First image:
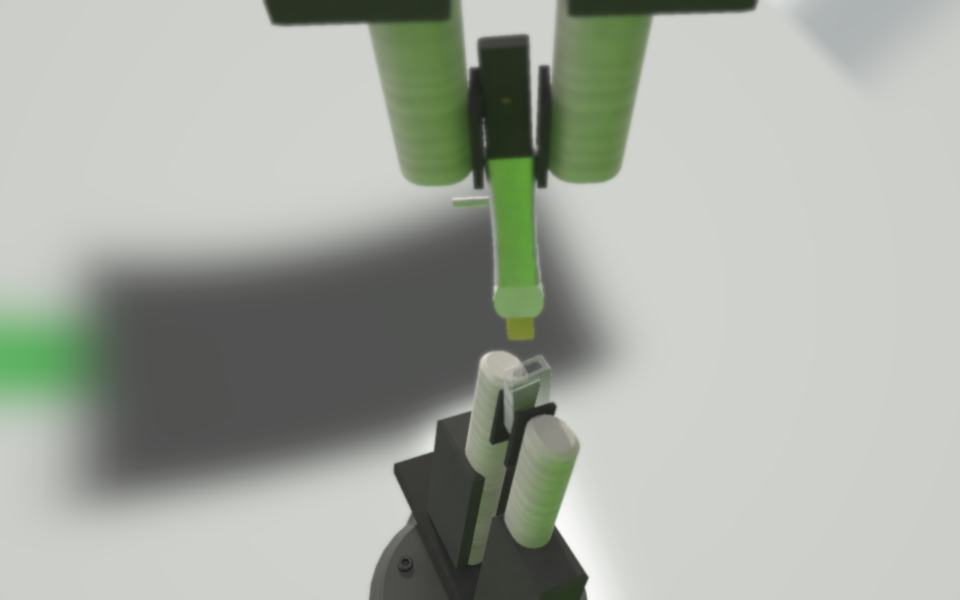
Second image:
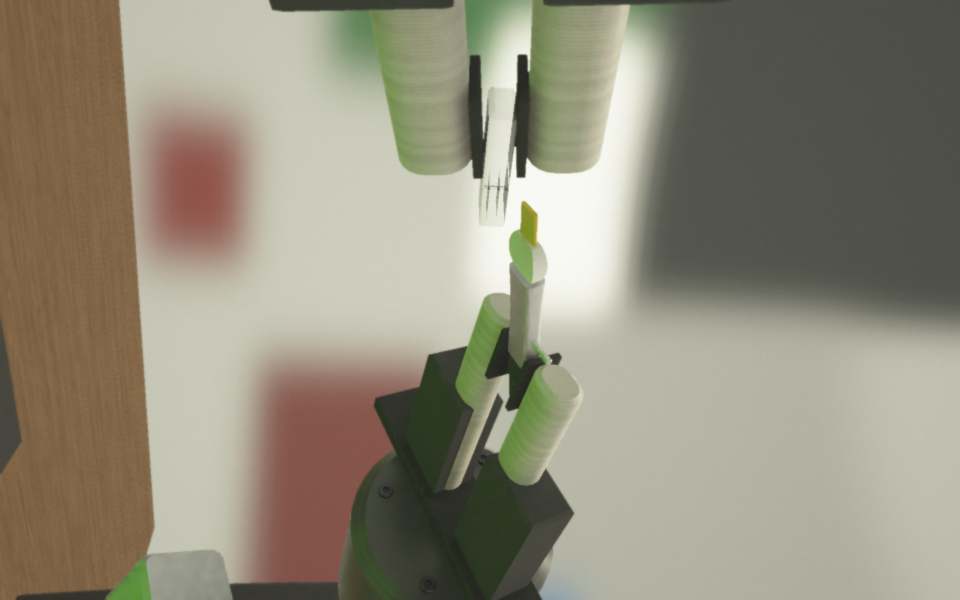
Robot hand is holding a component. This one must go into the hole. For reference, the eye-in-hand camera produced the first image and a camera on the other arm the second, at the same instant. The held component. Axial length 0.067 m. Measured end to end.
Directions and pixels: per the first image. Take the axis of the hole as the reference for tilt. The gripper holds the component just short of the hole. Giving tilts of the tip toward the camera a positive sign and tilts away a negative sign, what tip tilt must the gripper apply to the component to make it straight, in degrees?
-4.9°
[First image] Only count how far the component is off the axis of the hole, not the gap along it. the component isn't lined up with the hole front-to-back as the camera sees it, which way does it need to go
forward, toward the camera
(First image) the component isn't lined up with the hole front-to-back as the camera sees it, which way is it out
back, away from the camera
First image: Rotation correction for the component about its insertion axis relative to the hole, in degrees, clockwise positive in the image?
-27.3
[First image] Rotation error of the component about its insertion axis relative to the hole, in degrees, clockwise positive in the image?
+27.3
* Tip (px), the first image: (521,338)
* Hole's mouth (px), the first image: (527,369)
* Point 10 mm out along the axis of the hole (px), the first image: (528,341)
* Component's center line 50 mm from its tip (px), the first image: (509,139)
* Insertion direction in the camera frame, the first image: [0.04, 0.66, 0.75]
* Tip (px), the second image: (529,208)
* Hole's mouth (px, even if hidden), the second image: (491,211)
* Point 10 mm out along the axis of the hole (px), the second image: (486,249)
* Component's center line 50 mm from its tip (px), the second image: (523,362)
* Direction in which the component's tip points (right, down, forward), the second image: [-0.02, -0.69, -0.73]
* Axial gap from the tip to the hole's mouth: 0.7 mm
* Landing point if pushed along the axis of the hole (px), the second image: (530,205)
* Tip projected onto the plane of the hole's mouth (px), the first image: (521,339)
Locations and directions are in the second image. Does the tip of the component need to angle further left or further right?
Further right
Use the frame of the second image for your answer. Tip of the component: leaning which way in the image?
Left
